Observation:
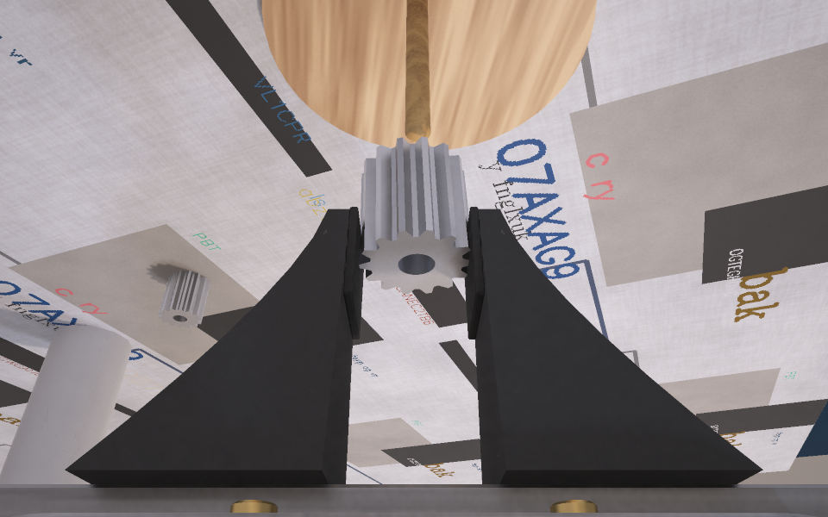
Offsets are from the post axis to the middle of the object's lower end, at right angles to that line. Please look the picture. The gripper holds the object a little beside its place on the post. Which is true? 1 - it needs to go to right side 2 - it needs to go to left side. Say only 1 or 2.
1
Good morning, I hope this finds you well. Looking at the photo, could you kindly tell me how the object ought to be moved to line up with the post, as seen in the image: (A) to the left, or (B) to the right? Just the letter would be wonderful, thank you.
B
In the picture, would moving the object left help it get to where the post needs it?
No
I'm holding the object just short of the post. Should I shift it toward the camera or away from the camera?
I should shift it away from the camera.
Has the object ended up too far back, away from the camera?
No
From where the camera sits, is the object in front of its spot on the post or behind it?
in front
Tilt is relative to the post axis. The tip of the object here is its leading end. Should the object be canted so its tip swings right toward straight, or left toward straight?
Right
